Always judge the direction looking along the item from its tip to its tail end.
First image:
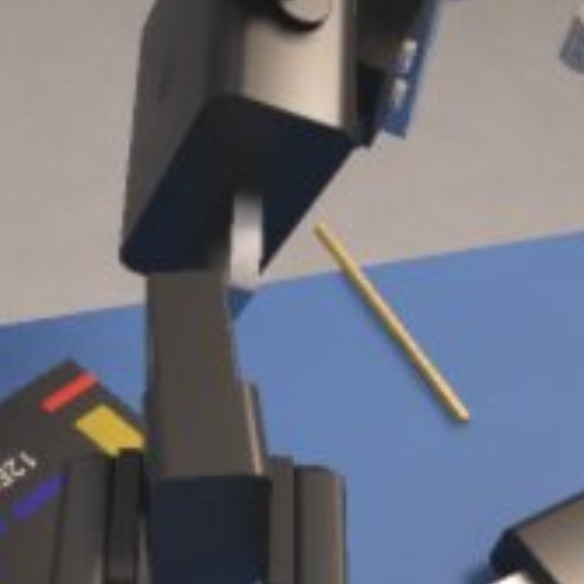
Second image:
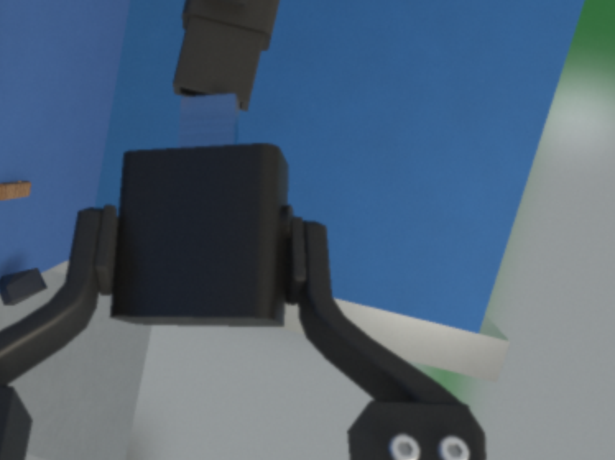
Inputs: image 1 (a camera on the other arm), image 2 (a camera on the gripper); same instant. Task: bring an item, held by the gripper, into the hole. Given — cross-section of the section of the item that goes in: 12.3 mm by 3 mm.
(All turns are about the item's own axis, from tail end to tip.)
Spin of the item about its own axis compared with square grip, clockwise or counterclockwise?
Clockwise
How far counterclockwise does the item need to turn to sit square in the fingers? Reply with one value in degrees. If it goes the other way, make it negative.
19
